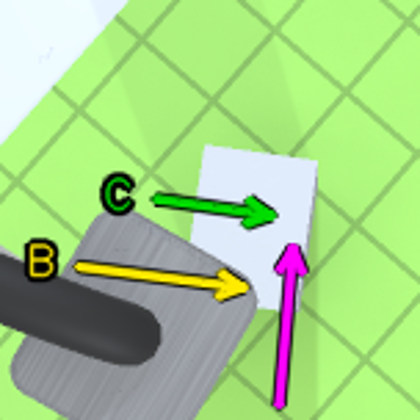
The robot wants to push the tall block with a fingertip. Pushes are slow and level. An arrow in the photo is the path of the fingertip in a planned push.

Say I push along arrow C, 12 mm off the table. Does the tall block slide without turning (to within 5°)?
No.

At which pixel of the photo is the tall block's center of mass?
(256, 235)

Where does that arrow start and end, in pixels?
From (156, 199) to (270, 215)
